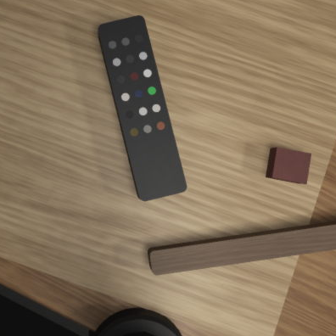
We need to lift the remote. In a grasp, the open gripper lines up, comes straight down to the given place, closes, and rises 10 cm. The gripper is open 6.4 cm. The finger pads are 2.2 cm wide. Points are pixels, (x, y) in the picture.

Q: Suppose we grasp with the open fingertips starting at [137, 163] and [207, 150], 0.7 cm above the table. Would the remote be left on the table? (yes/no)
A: yes
